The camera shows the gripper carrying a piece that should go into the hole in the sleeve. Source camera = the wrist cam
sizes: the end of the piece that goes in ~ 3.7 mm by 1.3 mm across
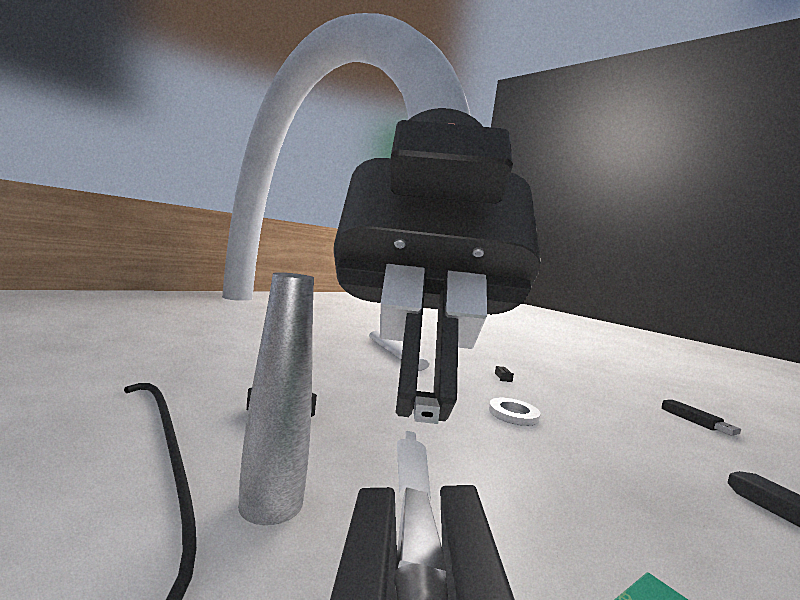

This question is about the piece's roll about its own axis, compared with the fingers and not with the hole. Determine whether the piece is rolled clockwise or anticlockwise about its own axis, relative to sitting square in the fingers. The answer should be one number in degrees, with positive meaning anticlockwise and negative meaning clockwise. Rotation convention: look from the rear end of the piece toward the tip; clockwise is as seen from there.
-15.9
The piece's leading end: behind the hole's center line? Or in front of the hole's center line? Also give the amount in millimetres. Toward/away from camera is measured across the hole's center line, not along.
5.6 mm behind
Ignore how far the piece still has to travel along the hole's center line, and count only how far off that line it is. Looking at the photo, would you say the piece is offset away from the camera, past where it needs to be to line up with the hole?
Yes
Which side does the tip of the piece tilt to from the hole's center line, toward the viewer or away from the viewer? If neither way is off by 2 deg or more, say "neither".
neither
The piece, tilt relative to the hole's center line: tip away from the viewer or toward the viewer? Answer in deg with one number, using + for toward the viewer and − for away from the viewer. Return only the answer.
0.9
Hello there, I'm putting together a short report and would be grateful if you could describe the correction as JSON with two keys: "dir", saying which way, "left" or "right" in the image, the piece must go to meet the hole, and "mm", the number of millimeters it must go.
{"dir": "right", "mm": 6.6}
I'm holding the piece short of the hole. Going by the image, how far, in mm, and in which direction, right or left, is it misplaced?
6.6 mm, left
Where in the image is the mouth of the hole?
(427, 414)
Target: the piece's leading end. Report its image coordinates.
(410, 433)
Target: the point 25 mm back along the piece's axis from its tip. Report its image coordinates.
(412, 461)
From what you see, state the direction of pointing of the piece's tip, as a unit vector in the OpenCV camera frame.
[-0.01, 0.03, 1.00]
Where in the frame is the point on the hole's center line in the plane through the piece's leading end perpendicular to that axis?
(427, 414)
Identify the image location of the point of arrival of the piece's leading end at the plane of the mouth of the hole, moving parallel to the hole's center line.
(410, 433)
